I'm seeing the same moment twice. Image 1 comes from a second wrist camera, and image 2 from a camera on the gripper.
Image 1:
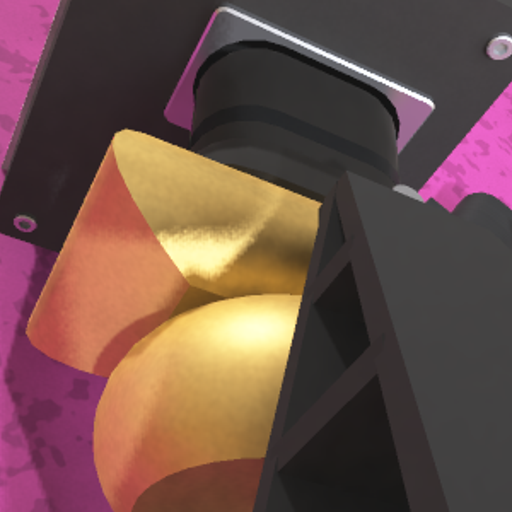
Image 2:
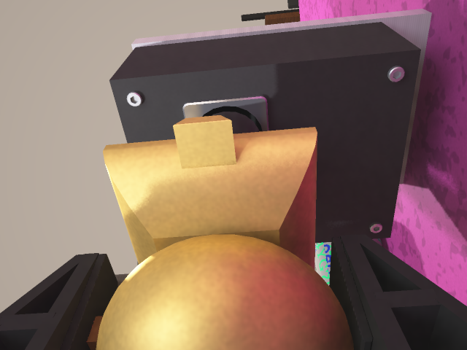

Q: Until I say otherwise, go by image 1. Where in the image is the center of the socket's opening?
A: [297, 113]
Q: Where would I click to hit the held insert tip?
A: [297, 113]
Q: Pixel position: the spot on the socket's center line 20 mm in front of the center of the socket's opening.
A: [295, 203]
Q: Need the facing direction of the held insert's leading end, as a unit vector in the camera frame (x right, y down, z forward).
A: [0.02, -0.76, 0.65]
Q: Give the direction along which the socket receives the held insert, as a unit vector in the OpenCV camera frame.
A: [0.02, -0.76, 0.64]
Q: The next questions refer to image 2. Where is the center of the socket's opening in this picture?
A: [231, 159]
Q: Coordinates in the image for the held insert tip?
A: [231, 160]
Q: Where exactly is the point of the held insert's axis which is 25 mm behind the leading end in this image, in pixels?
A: [229, 215]
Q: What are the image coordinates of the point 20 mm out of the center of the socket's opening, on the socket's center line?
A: [230, 201]
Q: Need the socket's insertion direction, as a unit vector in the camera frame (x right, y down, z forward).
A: [0.01, -0.55, 0.84]
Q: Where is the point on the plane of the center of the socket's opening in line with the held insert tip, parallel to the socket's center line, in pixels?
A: [231, 159]
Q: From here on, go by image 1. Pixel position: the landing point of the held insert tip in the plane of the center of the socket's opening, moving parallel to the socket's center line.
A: [297, 112]
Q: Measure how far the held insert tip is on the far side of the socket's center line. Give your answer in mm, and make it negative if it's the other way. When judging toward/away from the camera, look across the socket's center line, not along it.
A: 0.0
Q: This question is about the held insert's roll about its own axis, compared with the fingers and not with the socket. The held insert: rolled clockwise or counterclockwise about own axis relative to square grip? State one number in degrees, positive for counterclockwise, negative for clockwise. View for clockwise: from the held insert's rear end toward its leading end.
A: 0
